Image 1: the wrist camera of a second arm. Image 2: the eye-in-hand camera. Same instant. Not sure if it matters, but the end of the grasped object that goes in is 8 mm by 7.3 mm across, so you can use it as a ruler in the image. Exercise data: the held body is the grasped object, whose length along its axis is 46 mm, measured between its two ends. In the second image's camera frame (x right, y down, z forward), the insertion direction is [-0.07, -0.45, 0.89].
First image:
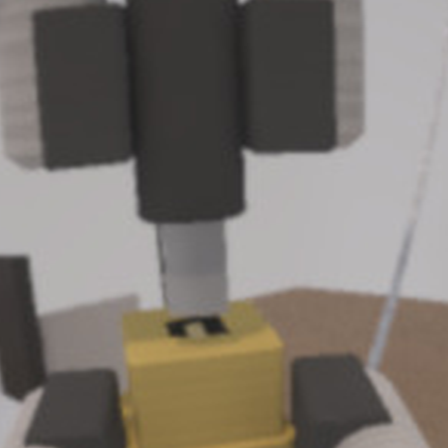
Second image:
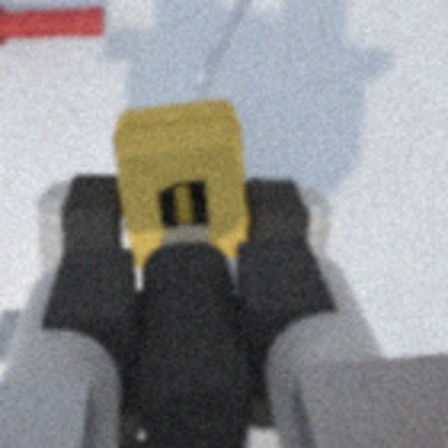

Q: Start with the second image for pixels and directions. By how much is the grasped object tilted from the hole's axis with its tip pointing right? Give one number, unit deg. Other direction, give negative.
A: 0
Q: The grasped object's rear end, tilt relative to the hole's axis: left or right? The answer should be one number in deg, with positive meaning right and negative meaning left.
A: 0
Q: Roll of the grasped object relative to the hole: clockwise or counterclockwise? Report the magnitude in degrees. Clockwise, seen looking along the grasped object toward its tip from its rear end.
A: Clockwise, 4°
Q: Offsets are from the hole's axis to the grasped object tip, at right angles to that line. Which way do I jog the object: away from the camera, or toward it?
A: toward
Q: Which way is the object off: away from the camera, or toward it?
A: away
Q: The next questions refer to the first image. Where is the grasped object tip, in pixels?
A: [196, 306]
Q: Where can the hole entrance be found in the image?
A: [195, 326]
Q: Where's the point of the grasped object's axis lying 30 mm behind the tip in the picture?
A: [183, 65]
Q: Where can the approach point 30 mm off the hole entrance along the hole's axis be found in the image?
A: [183, 101]
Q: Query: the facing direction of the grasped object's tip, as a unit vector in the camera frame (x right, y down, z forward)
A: [0.03, 0.90, 0.43]
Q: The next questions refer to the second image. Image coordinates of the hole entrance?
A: [183, 207]
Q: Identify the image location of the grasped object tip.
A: [184, 248]
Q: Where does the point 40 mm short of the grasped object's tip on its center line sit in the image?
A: [194, 399]
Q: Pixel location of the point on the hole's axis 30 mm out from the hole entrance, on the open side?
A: [188, 295]
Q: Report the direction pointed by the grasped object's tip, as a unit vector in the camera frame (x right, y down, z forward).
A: [-0.07, -0.45, 0.89]
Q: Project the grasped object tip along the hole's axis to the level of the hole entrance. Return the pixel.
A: [184, 237]
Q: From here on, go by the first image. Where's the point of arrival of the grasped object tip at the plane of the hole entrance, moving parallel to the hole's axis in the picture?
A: [198, 340]
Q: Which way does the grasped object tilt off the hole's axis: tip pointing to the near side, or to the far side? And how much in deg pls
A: 0°
